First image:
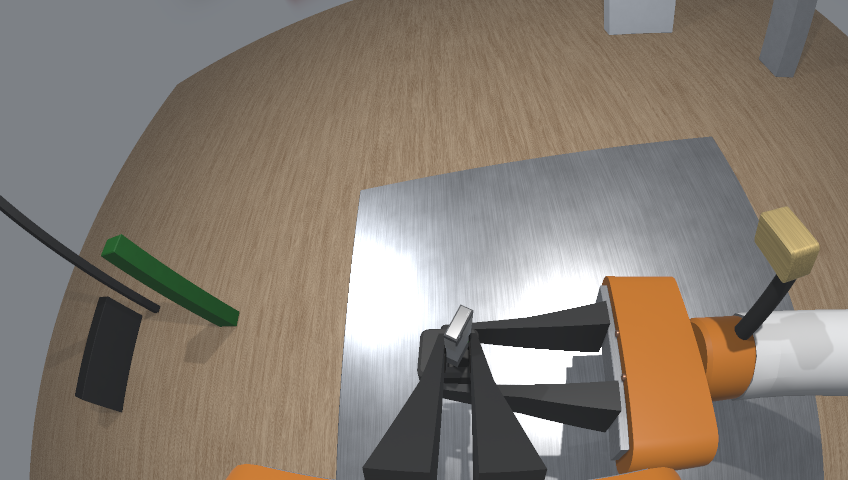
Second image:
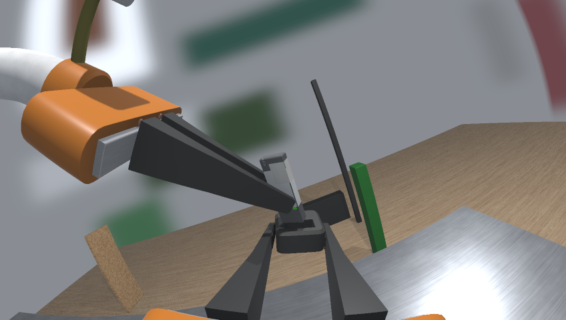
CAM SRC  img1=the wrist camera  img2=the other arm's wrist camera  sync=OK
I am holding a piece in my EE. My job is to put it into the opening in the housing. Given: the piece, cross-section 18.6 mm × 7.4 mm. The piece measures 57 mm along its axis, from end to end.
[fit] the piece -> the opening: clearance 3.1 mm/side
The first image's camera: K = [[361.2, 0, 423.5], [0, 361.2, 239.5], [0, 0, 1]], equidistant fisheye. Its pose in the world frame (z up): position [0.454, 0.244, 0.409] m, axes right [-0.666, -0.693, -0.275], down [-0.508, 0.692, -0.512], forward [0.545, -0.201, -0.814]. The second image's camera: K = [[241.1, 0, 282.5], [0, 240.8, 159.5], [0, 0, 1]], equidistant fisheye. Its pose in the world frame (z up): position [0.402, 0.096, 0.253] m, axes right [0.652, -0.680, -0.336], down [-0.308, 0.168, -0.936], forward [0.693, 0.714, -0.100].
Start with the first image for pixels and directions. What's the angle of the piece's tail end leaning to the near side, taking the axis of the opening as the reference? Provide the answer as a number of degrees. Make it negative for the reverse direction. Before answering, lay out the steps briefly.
Tip at [458, 352]
50 mm back along its center line: [458, 326]
If it were straight, that would be at [455, 302]
The difference has a component of 21.8 px to the near side
At about 1.48 px/mm, that's 21.8 / 1.48 = 14.7 mm
Its tail end leans asin(14.7 / 50) = 17° that way, so its tip points to the far side
Answer: 17

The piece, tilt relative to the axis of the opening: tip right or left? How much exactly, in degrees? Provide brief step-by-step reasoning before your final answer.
Tip at [458, 352]
50 mm back along its center line: [458, 326]
If it were straight, that would be at [455, 302]
The difference has a component of 1.6 px right
At about 1.91 px/mm, that's 1.6 / 1.91 = 0.8 mm
Its tail end leans asin(0.8 / 50) = 1° that way, so its tip points left
Answer: left, 1°

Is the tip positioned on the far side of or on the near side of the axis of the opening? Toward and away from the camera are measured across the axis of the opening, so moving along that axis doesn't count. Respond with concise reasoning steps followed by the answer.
The first image: tip at [458, 352], opening at [458, 350]
The second image: tip at [294, 220], opening at [299, 224]
Let g be the gap along the axis, d the offset away from the first image's camera, and s the offset to the right in the first image
s ≈ 0.1 mm
In the first image it looks -1.2 mm out along the axis: 0.54 g + 0.84 d = -1.2
In the second image it looks 2.8 mm out along the axis: 0.87 g + 0.09 d - 0.49 s = 2.8
Solving: g = 3.7 mm, d = -3.8 mm
Answer: near side

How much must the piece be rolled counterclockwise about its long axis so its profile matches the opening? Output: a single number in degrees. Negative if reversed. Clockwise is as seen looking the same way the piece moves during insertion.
27

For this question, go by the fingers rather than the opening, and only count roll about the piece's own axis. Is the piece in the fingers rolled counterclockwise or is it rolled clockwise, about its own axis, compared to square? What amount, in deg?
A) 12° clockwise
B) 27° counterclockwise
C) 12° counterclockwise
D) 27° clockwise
D
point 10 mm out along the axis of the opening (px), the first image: [457, 342]
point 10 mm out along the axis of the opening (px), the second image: [299, 213]
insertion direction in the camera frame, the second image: [0.01, 0.97, 0.25]
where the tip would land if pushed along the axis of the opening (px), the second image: [294, 224]
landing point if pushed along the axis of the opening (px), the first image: [458, 355]

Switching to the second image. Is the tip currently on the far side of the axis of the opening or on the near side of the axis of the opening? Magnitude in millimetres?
near side, 0.8 mm
